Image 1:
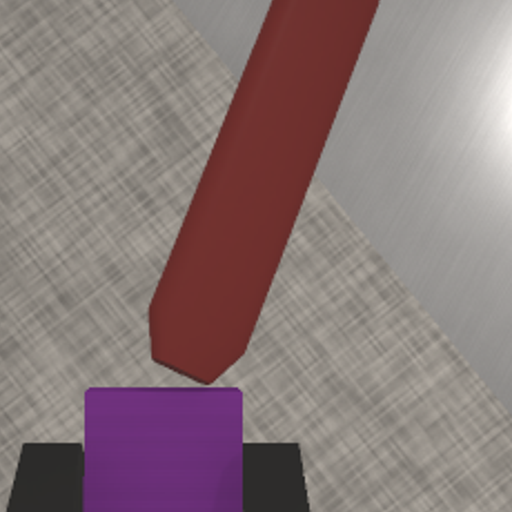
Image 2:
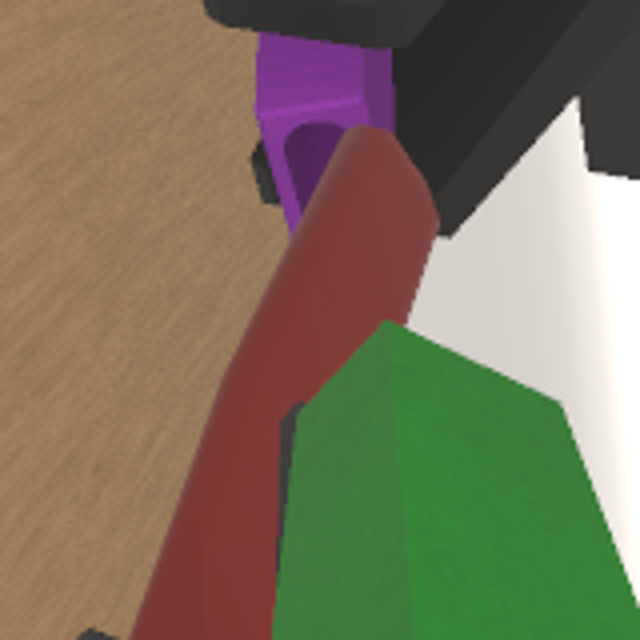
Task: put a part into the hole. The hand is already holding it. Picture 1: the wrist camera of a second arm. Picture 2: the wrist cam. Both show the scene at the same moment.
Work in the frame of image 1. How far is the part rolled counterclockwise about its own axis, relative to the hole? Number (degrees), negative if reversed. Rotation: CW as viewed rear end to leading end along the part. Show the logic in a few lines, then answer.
Across its leading end, its midline runs from x=152, y=358 to x=209, y=385
Matched to the hole, that would run from x=150, y=360 to x=212, y=383
So it's rolled about 25° counterclockwise
Final answer: 25
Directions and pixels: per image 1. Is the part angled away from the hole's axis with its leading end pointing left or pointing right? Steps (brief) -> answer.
Leading end at x=181, y=372
30 mm back along its center line: x=293, y=84
If it were straight, that would be at x=182, y=49
The difference has a component of 113.5 px right
At about 10.62 px/mm, that's 113.5 / 10.62 = 10.7 mm
Its rear end leans asin(10.7 / 30) = 21° that way, so its leading end points left
Final answer: left
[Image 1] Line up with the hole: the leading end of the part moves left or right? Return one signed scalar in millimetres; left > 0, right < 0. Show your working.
Leading end at x=181, y=372, hole at x=165, y=390
Gap along the axis ≈ 1.3 mm
Pushed straight in, it lands at x=181, y=385
Its miss has a component of 15.1 px right
Scale that way ≈ 10.7 px/mm
Offset = 15.1 / 10.7 = 1.4 mm
Final answer: 1.4
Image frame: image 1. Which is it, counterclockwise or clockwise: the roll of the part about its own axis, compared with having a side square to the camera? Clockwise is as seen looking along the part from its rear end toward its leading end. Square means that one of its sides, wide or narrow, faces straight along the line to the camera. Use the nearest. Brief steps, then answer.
Across its leading end, its midline runs from x=152, y=358 to x=209, y=385
Square to the camera, that would run from x=150, y=359 to x=211, y=384
So it's rolled about 20° counterclockwise
Final answer: counterclockwise
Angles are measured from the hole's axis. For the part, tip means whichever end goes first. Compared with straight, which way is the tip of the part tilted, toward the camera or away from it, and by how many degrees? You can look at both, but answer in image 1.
Toward the camera, 6°
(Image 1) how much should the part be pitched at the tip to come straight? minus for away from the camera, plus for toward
-6°
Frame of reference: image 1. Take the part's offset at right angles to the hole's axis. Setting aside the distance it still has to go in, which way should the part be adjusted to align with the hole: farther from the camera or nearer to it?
Farther
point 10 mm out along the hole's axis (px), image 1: x=166, y=287
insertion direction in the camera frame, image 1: [0.00, 1.00, -0.05]
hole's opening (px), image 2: x=328, y=182
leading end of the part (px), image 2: x=397, y=165
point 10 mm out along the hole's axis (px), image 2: x=329, y=275
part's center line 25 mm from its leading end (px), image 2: x=338, y=310
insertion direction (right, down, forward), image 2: [-0.01, -0.70, 0.71]
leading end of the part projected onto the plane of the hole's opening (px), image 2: x=397, y=154
